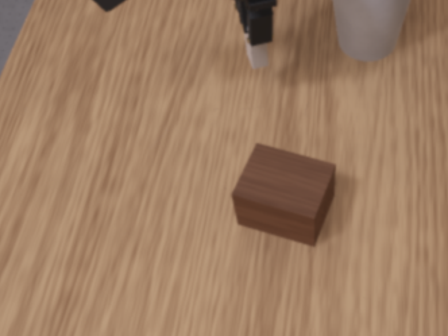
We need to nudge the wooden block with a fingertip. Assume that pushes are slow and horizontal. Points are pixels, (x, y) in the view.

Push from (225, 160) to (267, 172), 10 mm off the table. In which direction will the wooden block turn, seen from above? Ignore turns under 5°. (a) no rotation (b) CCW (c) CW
c
